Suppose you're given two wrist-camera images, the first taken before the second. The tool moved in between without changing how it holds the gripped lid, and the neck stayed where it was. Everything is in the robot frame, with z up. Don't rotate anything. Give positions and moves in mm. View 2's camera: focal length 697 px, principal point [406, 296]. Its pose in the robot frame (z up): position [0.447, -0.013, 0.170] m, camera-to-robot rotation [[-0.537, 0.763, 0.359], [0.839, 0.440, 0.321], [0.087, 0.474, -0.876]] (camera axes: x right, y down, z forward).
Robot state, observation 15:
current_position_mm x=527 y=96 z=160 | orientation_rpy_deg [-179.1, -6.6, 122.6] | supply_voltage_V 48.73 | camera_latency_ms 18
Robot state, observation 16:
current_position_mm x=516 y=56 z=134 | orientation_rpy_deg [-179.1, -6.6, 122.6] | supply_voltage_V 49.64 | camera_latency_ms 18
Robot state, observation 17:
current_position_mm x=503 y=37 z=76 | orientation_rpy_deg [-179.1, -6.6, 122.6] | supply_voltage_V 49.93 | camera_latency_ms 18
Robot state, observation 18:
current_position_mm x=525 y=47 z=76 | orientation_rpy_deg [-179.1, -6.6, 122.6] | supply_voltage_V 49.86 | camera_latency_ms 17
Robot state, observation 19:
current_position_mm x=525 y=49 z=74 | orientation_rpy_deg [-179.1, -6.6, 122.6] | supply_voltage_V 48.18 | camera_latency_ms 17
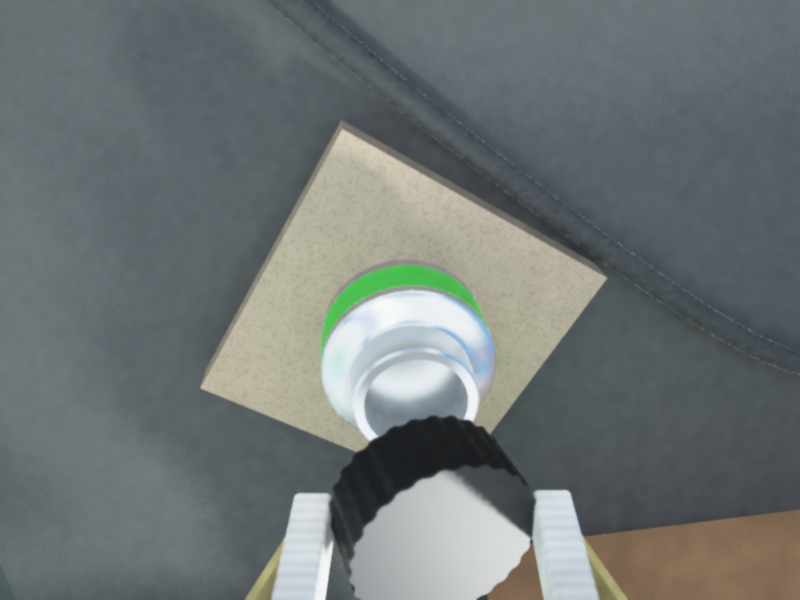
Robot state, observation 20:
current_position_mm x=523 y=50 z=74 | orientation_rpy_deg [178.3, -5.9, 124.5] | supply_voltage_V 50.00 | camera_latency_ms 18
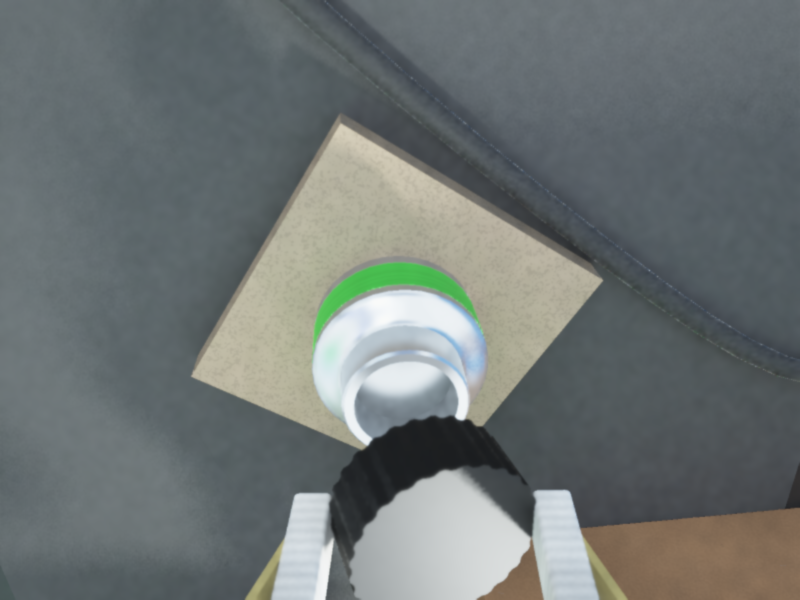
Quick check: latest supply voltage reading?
50.00 V

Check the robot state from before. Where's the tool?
x=523 y=50 z=74

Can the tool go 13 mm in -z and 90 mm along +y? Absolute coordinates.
x=523 y=140 z=61

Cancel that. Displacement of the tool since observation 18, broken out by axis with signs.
x=-2 y=3 z=-2
